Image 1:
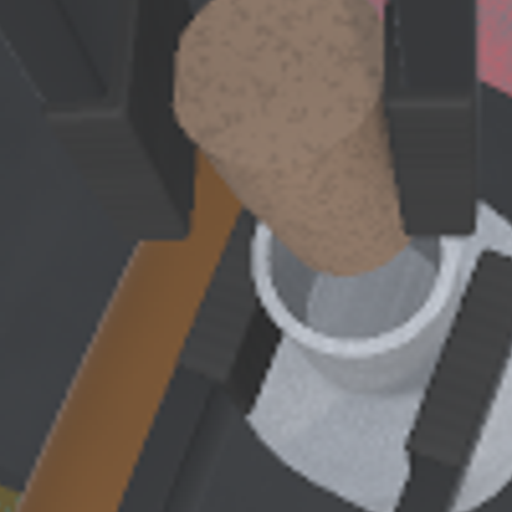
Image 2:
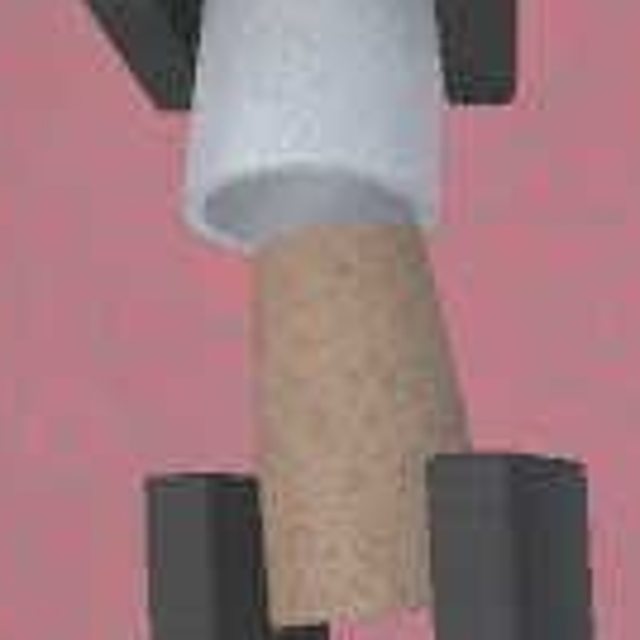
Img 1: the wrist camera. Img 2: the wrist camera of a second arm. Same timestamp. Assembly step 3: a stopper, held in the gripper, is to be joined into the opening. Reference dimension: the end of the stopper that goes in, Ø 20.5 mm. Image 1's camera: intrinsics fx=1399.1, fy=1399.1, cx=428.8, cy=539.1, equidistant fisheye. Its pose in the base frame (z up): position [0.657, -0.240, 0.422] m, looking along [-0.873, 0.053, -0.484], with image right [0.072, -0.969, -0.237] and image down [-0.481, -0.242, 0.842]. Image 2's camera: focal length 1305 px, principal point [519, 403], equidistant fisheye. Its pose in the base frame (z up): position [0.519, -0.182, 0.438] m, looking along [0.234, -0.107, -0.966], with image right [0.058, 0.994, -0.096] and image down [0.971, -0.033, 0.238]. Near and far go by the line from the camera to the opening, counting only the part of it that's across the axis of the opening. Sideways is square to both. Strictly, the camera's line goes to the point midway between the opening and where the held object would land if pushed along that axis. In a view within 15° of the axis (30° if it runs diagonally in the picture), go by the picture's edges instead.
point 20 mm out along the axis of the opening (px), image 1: [335, 211]
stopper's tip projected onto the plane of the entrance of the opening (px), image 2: [339, 234]
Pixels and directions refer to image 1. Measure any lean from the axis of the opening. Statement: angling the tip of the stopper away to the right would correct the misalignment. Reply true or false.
false
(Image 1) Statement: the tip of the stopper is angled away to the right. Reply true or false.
true
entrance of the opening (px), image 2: [310, 216]
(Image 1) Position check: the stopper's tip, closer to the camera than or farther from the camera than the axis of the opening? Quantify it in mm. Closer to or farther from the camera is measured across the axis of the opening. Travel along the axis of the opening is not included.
farther, 5 mm
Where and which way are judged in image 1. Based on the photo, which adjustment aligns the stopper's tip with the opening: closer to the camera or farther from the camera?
closer
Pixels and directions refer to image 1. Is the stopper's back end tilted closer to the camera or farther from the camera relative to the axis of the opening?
farther
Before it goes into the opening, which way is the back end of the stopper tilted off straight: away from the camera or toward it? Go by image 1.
The back end is tilted 9° away from the camera.
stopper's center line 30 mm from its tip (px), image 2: [376, 550]
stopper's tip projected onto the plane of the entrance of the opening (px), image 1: [350, 212]
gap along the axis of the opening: 2 mm
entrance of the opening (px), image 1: [354, 254]
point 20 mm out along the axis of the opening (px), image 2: [301, 418]
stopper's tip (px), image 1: [349, 209]
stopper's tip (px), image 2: [339, 248]
